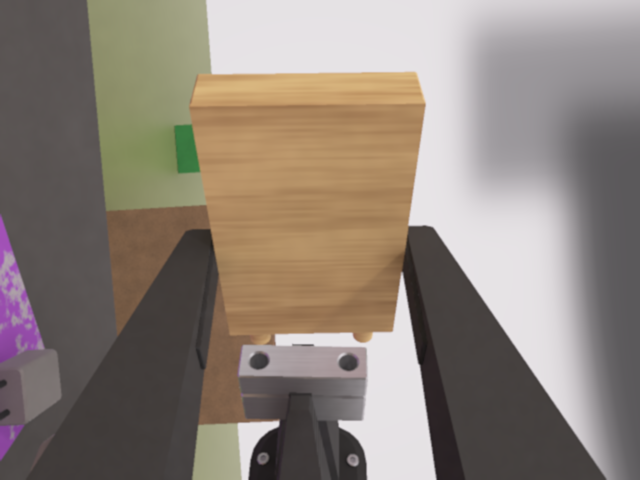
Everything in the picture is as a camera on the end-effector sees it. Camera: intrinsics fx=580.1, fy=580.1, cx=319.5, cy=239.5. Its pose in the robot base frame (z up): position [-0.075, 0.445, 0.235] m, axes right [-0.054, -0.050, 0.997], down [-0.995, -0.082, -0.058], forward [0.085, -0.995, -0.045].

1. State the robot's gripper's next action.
Roll the held part 2.5° clockwise, as seen from its rear end. Move the held part 2.3 mm left and 7.0 mm away from the camera. Then slide it straight in.
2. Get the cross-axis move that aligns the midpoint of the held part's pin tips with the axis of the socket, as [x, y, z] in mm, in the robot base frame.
[5.4, -4.4, -2.5]
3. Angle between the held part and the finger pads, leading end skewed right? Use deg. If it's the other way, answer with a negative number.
0.0
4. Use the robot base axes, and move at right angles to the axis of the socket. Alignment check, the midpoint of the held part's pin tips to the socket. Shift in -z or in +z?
-z
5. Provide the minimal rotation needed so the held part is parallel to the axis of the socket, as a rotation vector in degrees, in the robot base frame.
[0, 0, 0]
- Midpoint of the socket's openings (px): [303, 361]
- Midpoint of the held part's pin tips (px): [311, 337]
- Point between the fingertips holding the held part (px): [310, 236]
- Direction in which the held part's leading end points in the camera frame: [0.00, 0.72, 0.70]
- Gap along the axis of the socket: 20.2 mm
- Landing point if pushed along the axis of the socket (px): [312, 383]
